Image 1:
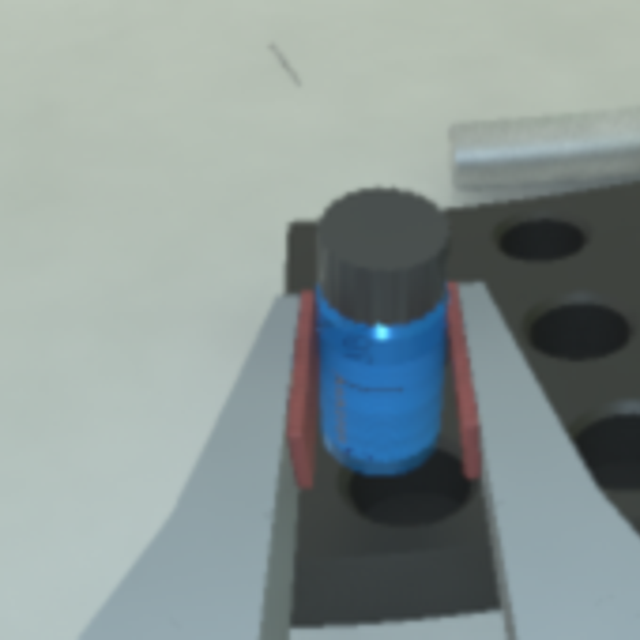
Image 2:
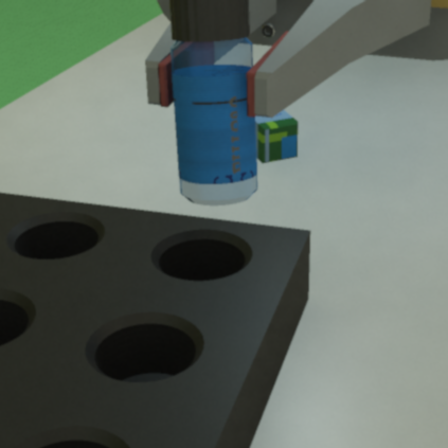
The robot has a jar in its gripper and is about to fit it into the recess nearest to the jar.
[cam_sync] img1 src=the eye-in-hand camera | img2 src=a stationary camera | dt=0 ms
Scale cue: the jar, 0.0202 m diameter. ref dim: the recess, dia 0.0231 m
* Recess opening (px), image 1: (409, 477)
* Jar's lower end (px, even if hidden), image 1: (380, 436)
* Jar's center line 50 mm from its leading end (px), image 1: (383, 240)
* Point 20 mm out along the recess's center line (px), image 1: (400, 404)
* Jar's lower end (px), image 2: (219, 196)
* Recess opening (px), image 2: (201, 253)
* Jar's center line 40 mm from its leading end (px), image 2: (211, 40)
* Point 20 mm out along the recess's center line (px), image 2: (199, 186)
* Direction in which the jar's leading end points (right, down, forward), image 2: [0.04, 0.95, 0.32]
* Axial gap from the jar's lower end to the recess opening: 1.57 cm
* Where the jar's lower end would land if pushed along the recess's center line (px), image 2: (220, 249)
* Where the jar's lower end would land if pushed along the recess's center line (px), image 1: (388, 492)
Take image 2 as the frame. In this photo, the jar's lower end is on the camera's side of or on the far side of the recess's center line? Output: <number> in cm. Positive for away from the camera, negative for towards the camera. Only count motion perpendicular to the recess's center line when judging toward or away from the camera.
0.23
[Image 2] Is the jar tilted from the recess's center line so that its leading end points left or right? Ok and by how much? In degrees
Right, 1 degree
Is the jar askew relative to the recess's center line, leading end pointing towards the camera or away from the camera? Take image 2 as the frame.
Towards
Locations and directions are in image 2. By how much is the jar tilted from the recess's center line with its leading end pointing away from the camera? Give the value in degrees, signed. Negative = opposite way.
-11
